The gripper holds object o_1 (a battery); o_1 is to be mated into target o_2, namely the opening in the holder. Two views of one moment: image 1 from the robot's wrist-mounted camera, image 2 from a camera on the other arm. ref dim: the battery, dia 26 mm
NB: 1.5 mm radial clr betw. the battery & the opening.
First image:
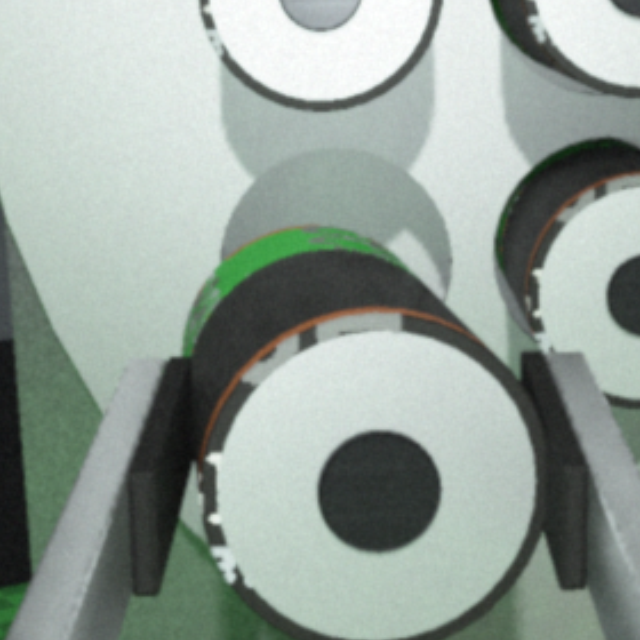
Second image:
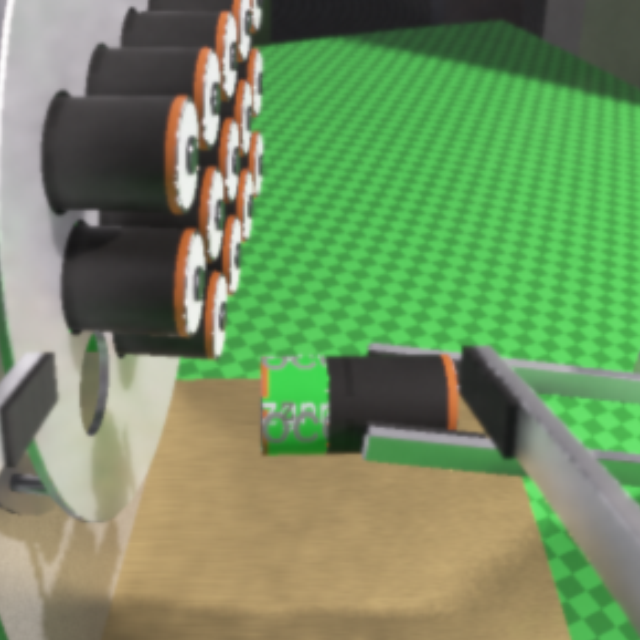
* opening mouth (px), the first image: (336, 263)
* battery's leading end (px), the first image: (311, 353)
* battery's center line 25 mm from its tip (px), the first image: (339, 410)
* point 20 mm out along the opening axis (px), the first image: (334, 291)
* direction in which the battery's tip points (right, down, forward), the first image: [-0.11, -0.19, 0.98]
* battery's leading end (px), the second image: (260, 406)
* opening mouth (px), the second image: (95, 383)
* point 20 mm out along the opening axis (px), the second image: (167, 388)
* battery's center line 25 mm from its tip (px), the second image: (355, 404)
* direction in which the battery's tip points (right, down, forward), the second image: [-1.00, 0.01, 0.02]
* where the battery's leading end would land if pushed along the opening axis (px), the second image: (94, 393)
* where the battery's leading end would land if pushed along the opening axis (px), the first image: (319, 278)
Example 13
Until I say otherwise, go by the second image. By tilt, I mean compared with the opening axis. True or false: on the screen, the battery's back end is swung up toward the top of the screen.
True
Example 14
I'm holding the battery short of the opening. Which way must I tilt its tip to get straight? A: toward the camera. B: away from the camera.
B
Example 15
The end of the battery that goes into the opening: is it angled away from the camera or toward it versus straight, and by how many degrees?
Toward the camera, 5°
